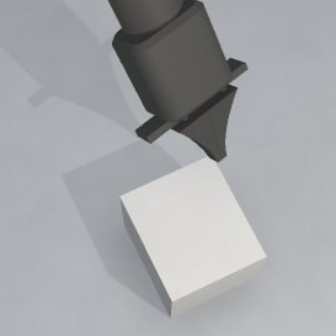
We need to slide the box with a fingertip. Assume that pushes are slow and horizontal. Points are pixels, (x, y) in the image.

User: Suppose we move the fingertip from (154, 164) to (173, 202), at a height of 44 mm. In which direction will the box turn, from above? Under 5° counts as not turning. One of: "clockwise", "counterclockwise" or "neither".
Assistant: neither
